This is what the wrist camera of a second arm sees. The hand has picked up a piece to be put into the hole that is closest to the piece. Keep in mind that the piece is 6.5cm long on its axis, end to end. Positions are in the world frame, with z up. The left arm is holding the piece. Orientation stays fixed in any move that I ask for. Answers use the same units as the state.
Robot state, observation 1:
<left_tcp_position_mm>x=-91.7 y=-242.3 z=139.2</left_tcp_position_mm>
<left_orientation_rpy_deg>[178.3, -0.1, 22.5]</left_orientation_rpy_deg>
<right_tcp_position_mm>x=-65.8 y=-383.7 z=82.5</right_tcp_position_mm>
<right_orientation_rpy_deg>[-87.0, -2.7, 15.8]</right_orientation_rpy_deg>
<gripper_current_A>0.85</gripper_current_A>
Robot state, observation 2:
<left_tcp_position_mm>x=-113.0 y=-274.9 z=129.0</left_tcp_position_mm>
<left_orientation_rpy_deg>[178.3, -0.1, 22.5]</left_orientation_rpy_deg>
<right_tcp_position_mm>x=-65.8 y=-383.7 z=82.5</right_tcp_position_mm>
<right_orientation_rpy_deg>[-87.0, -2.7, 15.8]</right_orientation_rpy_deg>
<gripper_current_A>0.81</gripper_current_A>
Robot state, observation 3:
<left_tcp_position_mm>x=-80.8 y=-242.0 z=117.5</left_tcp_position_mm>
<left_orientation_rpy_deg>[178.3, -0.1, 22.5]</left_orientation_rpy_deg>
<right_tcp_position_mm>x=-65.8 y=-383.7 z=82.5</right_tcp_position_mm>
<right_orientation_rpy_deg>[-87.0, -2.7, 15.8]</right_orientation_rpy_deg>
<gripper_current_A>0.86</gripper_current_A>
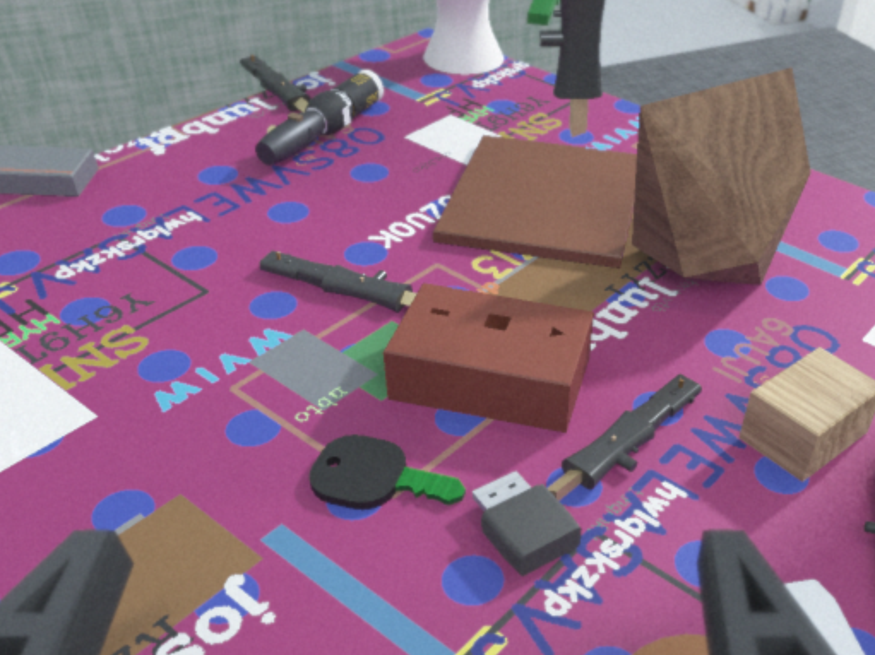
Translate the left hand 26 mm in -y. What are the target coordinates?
x=-80.8 y=-268.0 z=117.5

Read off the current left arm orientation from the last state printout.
[178.3, -0.1, 22.5]

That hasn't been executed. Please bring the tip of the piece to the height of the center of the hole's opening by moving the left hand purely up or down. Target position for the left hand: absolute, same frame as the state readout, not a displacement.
x=-80.8 y=-242.0 z=53.3
